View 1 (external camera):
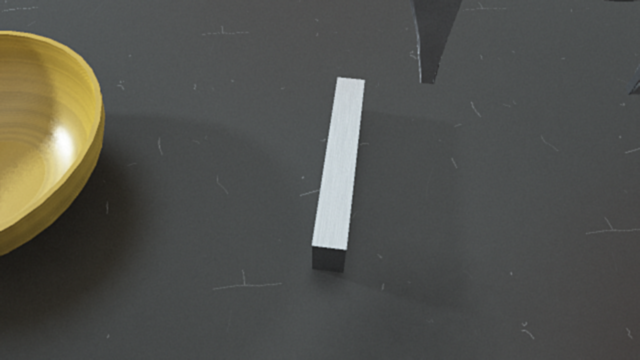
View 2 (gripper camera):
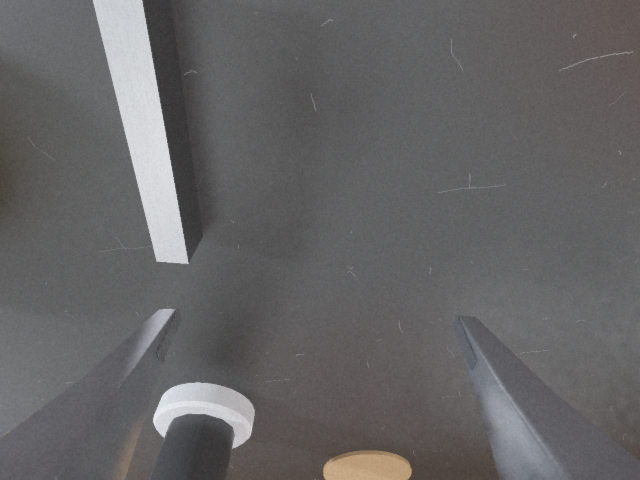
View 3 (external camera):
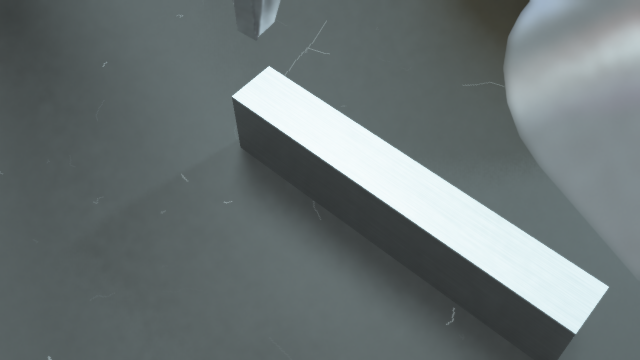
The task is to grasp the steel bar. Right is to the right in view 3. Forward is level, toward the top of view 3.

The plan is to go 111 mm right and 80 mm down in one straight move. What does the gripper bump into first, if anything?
Nothing
